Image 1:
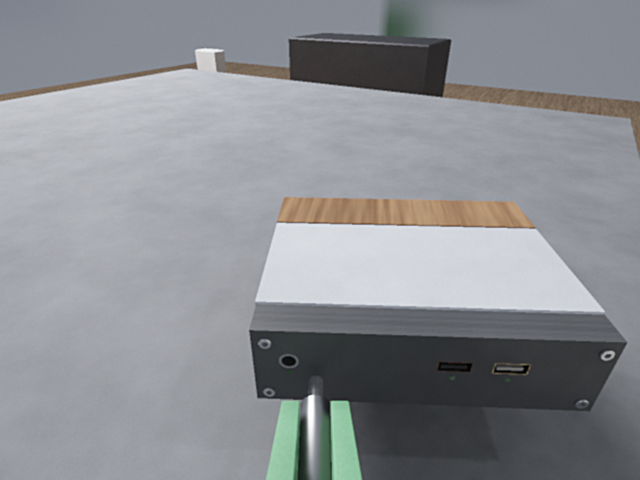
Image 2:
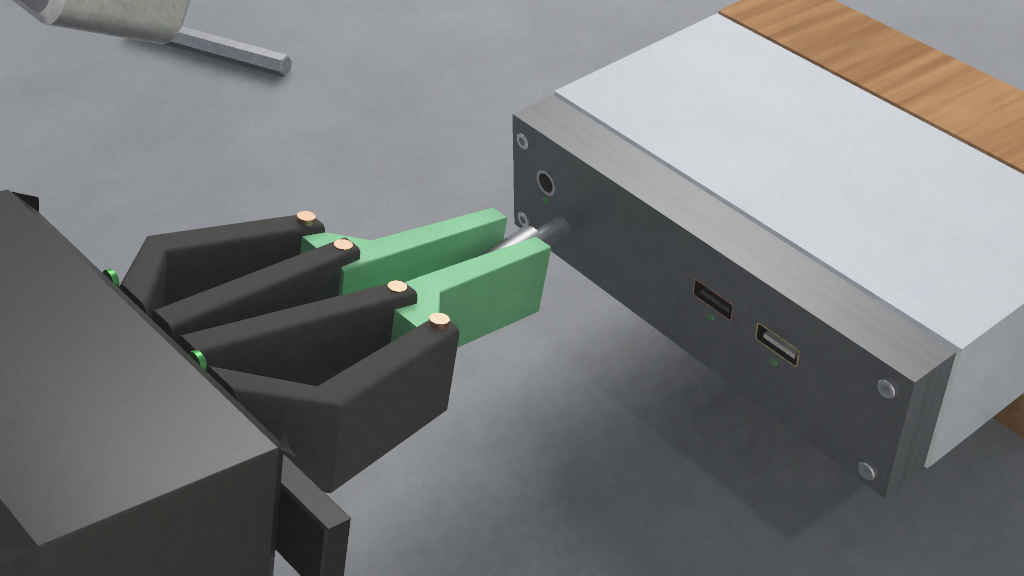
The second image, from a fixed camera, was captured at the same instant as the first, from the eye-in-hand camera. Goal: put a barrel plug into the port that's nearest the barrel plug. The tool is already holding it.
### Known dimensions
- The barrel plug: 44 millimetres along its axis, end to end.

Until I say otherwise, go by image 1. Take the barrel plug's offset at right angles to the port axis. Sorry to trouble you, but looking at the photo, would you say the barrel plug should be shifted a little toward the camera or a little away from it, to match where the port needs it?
toward
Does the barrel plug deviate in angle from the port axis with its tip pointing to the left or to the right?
left
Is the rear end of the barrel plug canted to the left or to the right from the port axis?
right
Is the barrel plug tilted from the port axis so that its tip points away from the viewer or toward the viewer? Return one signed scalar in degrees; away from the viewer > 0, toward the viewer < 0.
-2.9
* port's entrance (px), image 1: (288, 361)
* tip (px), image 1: (315, 378)
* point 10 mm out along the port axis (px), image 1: (285, 382)
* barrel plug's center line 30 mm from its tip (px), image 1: (315, 458)
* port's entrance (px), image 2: (545, 182)
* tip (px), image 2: (565, 223)
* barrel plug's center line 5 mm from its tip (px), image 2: (551, 232)
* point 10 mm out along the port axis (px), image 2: (517, 197)
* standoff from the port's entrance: 0.21 cm
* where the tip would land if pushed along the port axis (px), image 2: (570, 220)
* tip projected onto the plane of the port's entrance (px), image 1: (316, 374)
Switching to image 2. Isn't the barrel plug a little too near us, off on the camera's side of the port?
Yes
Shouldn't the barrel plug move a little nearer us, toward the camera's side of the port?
No
